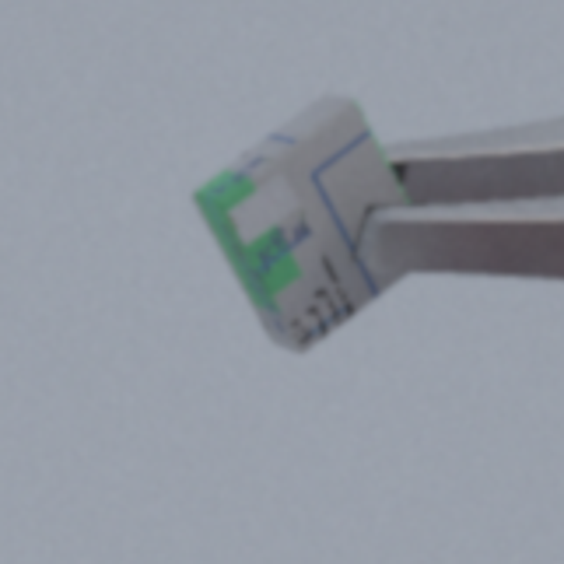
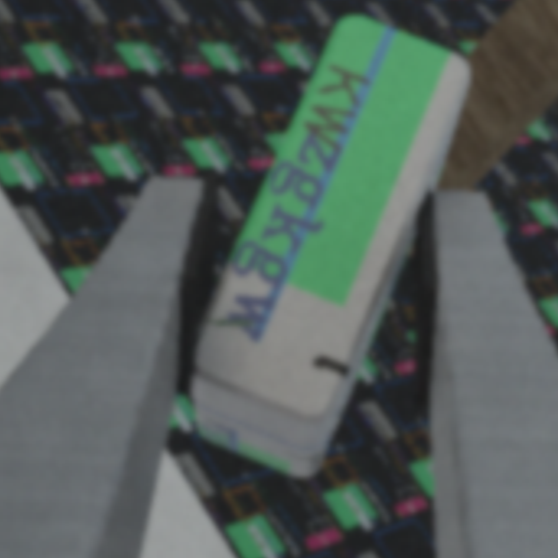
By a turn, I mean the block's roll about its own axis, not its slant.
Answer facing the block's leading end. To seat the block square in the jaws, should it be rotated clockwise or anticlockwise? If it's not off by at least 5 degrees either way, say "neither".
Clockwise
